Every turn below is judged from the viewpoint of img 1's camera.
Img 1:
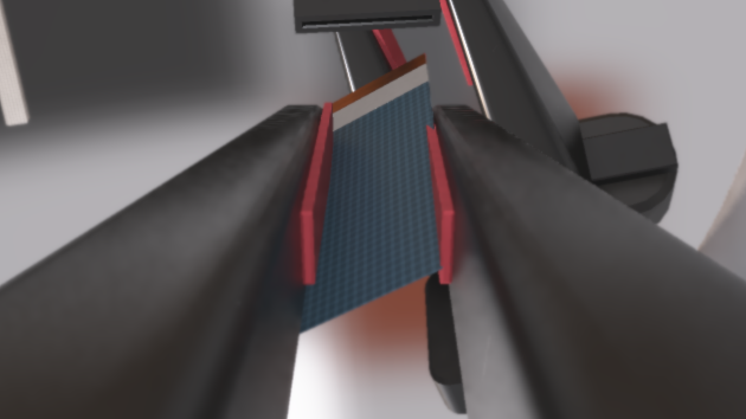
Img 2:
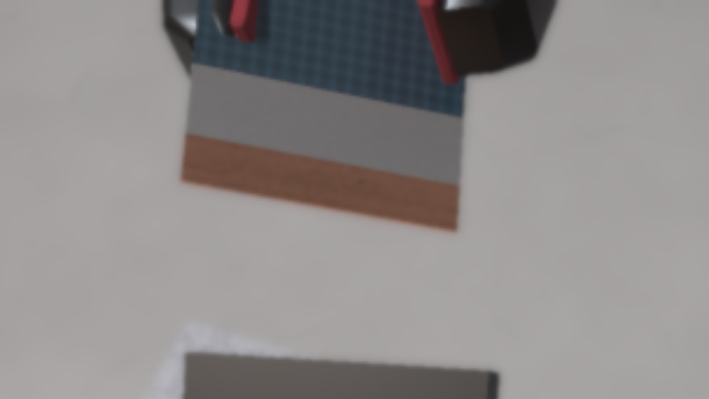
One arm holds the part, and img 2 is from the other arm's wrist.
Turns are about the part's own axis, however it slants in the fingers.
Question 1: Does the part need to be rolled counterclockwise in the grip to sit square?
No
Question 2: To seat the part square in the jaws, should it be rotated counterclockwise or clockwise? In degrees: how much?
31 degrees clockwise
